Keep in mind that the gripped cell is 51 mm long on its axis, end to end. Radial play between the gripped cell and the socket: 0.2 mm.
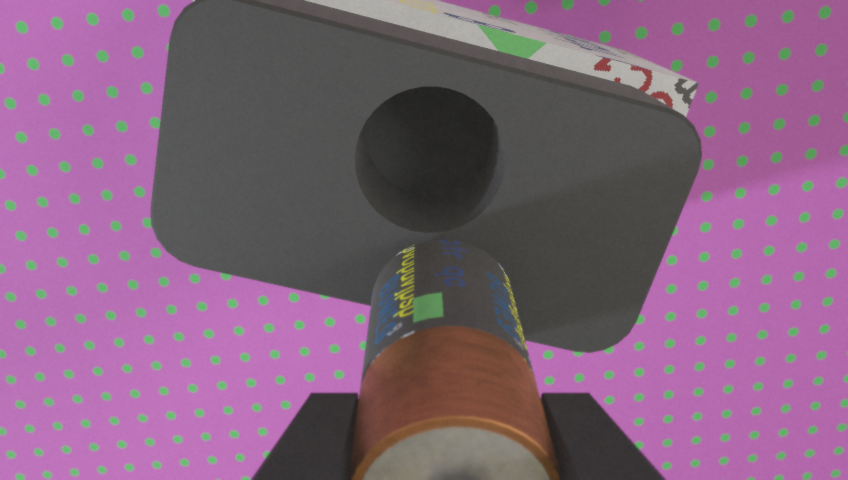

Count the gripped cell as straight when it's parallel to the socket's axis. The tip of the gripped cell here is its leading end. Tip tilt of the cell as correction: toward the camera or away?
As correction, the tip should be tilted 2° away from the camera.

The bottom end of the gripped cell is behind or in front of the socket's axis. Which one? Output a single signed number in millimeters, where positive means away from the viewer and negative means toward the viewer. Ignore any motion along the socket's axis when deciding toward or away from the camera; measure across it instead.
25.9

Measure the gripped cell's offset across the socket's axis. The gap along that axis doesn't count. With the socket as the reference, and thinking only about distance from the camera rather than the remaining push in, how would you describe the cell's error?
Further from the camera than the target

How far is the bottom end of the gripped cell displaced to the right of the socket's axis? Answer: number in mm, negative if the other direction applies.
1.0

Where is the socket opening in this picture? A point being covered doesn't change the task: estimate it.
[430, 162]

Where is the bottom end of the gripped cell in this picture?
[442, 302]

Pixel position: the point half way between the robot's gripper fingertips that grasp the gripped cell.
[449, 416]

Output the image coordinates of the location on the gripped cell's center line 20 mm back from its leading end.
[446, 364]

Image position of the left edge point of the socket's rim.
[355, 166]

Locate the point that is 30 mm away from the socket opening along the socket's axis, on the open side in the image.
[432, 221]

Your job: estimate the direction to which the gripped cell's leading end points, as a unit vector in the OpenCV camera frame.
[-0.01, -0.40, 0.92]

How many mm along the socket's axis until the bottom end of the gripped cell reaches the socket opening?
3.4 mm

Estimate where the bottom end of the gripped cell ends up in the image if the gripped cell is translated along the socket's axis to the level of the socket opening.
[441, 294]

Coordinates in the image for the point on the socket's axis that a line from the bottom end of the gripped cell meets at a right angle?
[430, 167]

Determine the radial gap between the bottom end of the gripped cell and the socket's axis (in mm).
25.9
